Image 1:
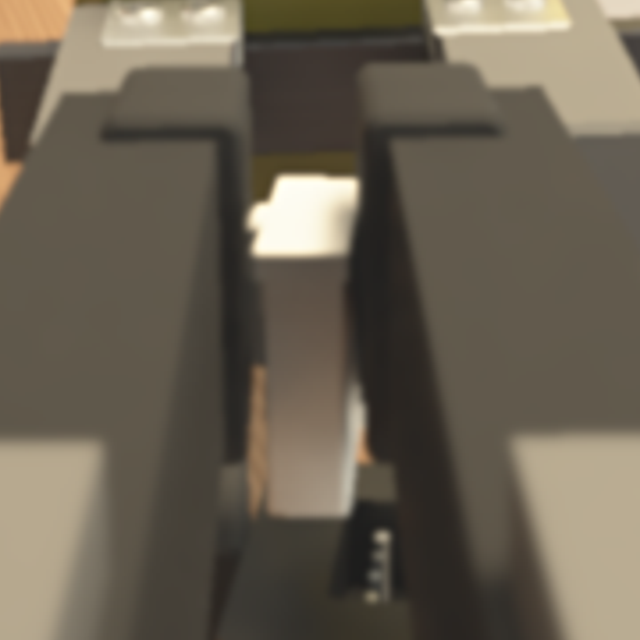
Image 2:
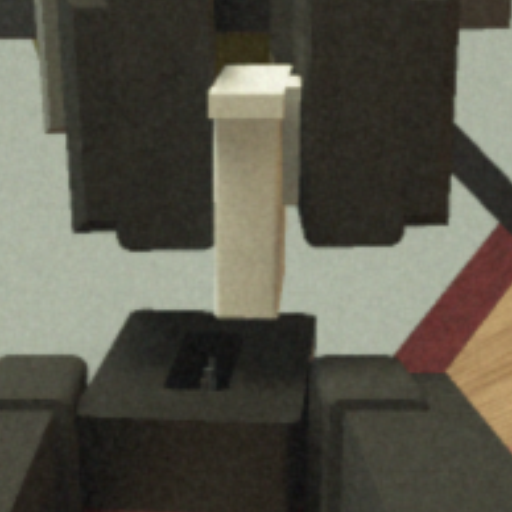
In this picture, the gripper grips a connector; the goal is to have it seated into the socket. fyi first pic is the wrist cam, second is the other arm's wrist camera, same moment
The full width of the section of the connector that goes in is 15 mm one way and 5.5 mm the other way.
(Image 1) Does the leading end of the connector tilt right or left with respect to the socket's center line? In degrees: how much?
0°
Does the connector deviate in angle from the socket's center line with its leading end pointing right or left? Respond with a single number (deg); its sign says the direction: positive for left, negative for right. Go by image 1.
0
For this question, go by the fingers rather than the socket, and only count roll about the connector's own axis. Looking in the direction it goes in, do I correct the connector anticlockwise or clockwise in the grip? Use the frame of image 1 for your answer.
anticlockwise
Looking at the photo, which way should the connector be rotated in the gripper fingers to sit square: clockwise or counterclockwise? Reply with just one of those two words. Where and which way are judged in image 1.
counterclockwise
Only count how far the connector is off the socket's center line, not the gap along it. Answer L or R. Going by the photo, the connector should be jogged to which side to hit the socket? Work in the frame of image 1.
R
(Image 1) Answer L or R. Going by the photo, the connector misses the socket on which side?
L
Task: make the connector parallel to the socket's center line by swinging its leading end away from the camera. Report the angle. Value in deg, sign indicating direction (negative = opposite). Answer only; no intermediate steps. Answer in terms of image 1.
0
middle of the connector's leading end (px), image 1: [316, 469]
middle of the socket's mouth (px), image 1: [377, 547]
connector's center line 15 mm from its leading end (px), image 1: [312, 275]
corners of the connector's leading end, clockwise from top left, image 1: [289, 425], [360, 426], [348, 518], [268, 517]
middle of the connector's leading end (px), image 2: [252, 294]
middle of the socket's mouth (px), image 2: [206, 359]
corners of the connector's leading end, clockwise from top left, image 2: [229, 271], [285, 272], [277, 321], [214, 319]
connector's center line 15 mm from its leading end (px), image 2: [252, 131]
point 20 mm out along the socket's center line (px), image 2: [202, 148]
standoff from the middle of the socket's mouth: 6.4 mm
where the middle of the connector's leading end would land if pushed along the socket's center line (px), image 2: [252, 359]
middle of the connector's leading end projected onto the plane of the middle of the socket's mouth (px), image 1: [318, 548]
